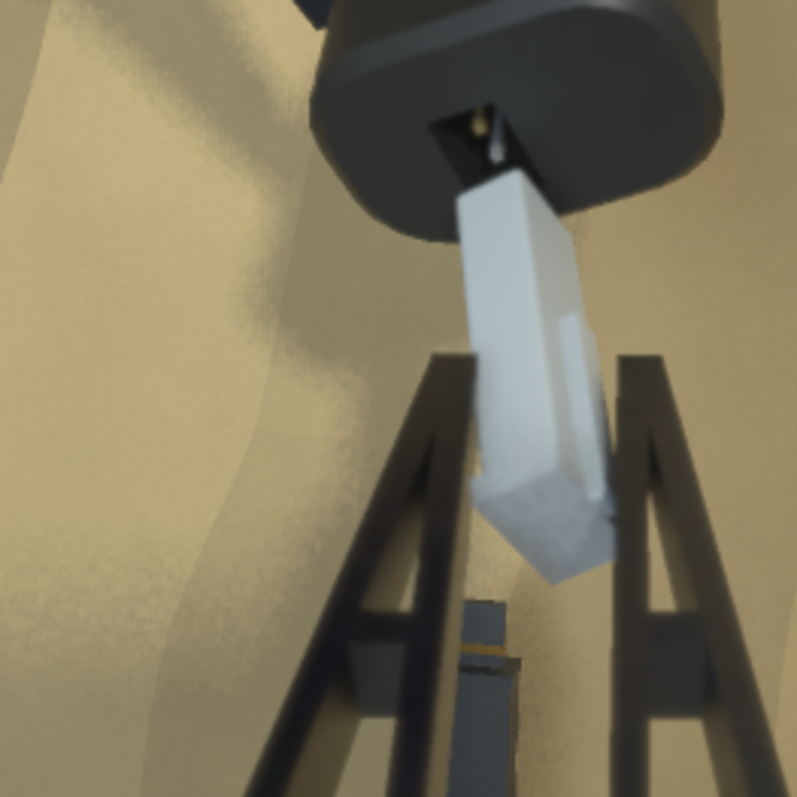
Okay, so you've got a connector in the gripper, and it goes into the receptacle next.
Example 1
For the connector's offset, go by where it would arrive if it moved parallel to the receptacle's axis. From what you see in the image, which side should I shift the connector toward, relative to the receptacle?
The left
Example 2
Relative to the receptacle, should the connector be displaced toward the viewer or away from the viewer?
Toward the viewer
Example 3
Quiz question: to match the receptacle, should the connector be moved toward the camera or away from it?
Toward it
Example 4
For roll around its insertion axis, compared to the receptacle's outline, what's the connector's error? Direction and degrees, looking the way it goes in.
Counterclockwise 4°
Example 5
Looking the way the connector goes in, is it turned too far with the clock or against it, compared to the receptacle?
Against it
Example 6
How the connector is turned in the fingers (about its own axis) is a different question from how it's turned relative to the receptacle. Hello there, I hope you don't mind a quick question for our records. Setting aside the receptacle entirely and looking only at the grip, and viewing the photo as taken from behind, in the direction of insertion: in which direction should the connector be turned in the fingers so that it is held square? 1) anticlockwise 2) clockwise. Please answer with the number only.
2
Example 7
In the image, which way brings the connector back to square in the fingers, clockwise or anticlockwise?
clockwise
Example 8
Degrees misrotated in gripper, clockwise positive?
-27°
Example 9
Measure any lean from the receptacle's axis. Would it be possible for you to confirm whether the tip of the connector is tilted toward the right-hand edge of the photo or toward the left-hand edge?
It is tilted toward the left-hand edge.
